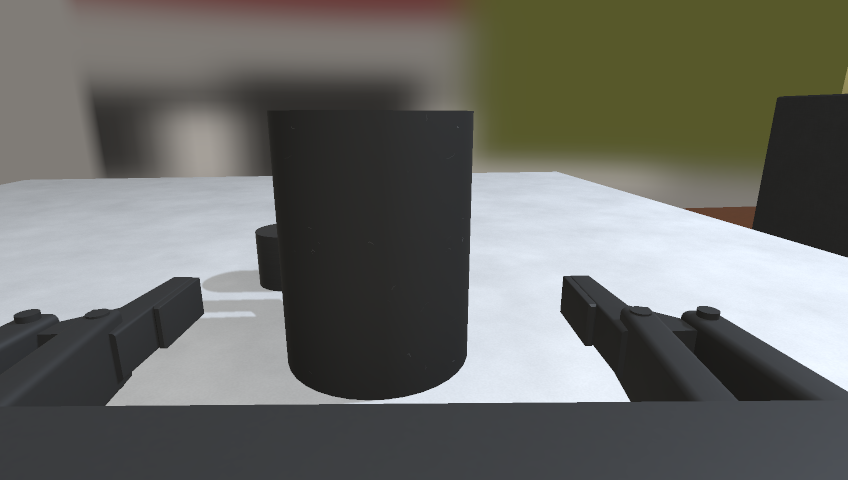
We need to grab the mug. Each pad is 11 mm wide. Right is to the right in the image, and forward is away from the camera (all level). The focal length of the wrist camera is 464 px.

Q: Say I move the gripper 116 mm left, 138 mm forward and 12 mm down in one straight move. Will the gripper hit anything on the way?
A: Yes

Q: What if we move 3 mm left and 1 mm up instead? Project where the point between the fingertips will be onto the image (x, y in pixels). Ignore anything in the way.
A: (371, 292)

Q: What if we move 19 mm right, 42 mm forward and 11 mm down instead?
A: (442, 280)
